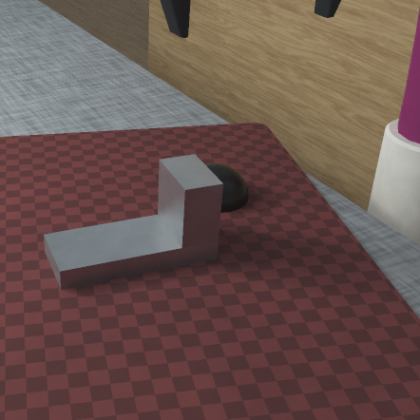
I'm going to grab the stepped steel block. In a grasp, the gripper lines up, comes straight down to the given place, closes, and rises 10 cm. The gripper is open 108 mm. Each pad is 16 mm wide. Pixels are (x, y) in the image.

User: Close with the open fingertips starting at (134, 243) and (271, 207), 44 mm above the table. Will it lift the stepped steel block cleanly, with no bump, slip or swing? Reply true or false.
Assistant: false
